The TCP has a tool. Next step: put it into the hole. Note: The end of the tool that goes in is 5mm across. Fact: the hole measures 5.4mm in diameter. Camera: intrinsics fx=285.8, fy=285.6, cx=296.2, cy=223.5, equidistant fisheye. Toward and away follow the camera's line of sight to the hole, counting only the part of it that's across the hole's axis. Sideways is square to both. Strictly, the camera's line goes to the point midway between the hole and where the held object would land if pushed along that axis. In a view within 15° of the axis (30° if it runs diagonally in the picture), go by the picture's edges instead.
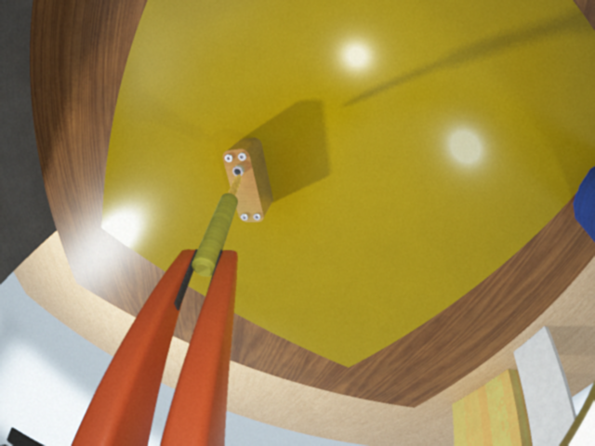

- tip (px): (240, 174)
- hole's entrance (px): (237, 171)
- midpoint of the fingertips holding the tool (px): (209, 252)
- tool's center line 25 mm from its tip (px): (233, 190)
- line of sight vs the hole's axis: 33°
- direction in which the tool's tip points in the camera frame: [0.00, -0.56, 0.83]
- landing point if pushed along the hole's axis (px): (242, 171)
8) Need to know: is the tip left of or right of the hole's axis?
right
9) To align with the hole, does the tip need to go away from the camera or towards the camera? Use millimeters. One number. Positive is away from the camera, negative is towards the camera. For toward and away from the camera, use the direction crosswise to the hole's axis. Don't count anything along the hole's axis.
3.7
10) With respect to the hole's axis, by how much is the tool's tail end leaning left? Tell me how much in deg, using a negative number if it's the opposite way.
-8
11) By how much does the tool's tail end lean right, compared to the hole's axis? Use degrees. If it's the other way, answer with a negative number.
8
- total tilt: 12°
